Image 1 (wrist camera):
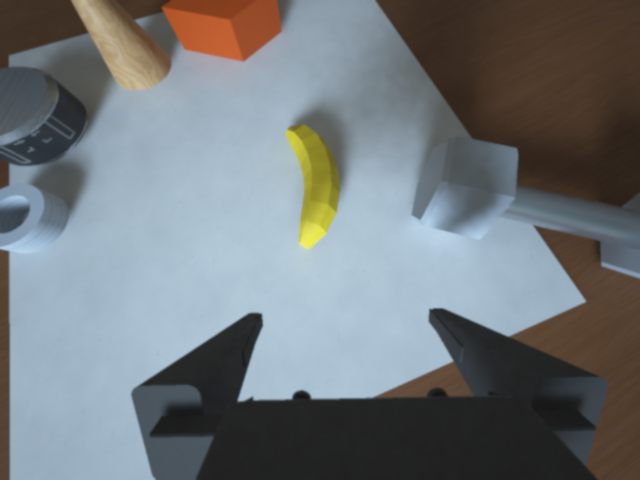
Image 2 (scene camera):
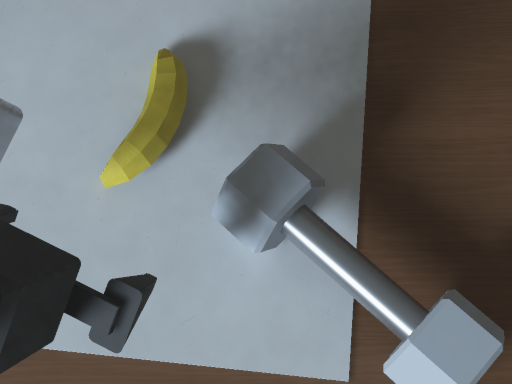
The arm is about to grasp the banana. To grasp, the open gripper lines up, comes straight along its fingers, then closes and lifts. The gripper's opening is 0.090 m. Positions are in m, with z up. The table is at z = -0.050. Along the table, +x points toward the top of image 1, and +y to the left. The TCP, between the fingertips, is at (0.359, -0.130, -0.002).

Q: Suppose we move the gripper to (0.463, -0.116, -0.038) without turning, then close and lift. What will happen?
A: It's held firmly, and lifts cleanly.
